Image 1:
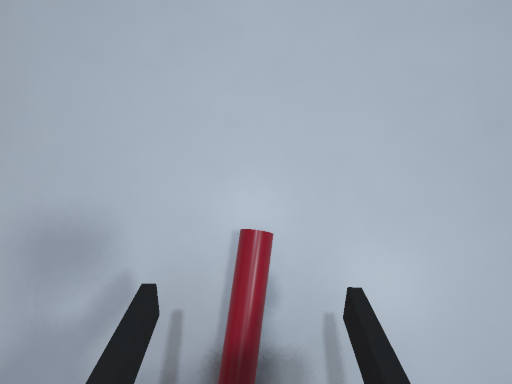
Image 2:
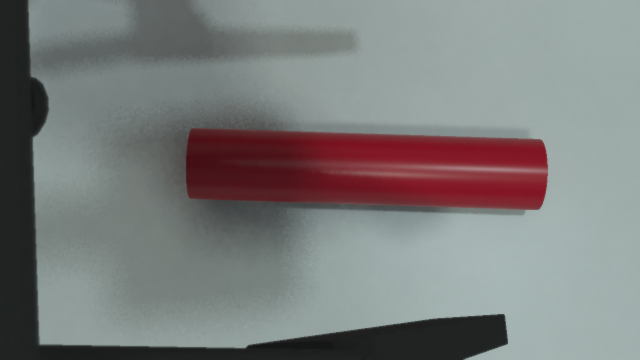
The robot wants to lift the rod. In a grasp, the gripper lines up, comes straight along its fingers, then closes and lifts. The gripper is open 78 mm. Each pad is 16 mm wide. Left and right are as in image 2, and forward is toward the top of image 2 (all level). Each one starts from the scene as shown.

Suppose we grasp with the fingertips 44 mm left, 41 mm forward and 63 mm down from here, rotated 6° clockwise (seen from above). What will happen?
A finger hits the rod on the way in.

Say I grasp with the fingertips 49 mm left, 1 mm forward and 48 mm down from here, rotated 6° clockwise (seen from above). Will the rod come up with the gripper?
No.

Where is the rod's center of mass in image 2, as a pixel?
(364, 169)

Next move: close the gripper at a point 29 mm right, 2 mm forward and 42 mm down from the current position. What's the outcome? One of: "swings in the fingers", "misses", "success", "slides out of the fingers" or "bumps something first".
misses

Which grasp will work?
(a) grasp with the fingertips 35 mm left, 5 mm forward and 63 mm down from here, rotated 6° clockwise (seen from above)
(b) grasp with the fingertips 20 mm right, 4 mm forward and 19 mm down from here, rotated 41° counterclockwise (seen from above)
(a)

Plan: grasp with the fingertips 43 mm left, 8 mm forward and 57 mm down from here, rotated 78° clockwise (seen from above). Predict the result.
It slips out of the fingers as they lift.

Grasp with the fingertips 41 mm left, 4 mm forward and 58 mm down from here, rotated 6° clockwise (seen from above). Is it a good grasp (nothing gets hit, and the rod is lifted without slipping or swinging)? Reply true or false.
true

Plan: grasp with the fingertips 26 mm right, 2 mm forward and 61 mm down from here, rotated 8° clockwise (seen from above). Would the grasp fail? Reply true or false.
false

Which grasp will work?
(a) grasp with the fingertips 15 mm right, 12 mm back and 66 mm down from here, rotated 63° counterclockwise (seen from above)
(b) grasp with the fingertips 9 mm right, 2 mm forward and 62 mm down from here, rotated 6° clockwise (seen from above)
(b)

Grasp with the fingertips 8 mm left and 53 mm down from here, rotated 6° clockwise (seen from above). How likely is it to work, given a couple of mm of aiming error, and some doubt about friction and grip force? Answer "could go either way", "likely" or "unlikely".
could go either way

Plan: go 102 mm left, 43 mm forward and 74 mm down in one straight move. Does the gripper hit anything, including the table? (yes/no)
yes
